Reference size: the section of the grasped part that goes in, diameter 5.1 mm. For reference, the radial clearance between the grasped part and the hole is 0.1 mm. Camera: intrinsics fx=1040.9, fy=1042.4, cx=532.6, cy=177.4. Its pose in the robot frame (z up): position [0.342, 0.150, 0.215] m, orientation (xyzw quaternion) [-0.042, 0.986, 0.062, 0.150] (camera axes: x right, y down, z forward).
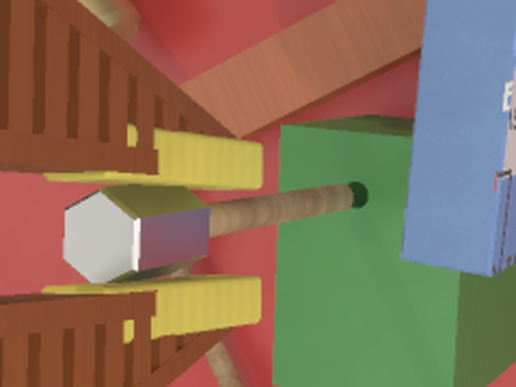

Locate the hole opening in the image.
(355, 195)
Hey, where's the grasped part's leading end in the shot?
(342, 196)
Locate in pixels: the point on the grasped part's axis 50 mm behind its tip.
(172, 226)
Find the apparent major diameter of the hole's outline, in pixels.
28 px
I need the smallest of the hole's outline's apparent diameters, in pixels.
25 px
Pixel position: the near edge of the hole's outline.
(367, 191)
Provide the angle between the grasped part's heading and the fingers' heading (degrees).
7°
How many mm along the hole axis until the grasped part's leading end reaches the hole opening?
2.7 mm
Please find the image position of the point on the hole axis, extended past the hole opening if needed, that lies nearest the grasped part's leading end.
(349, 196)
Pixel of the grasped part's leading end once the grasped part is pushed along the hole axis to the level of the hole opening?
(349, 194)
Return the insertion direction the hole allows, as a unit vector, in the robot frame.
[0.00, 0.00, -1.00]
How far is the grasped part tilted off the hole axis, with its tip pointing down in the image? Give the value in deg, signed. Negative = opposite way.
2
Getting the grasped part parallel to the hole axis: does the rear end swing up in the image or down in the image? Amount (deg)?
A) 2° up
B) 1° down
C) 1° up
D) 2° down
D
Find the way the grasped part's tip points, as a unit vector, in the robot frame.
[-0.01, 0.04, -1.00]
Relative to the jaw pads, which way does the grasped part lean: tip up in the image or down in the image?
up
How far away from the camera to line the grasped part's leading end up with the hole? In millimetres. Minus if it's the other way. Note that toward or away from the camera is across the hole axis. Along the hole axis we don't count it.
-1.3
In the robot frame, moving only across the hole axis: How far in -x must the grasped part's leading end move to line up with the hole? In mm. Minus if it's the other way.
1.3
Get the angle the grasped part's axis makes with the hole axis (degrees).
2°
